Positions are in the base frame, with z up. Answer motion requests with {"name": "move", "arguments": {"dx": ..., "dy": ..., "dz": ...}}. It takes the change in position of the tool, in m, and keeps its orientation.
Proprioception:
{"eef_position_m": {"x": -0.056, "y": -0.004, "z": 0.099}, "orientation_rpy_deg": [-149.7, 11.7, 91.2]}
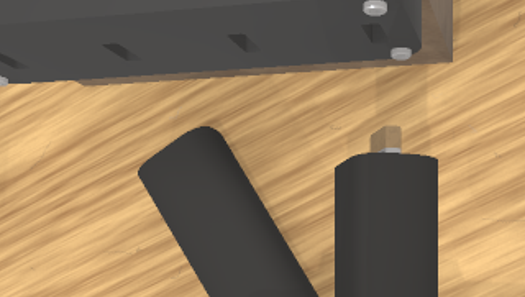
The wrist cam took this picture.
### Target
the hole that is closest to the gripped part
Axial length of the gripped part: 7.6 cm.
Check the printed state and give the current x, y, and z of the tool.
{"x": -0.056, "y": -0.004, "z": 0.099}
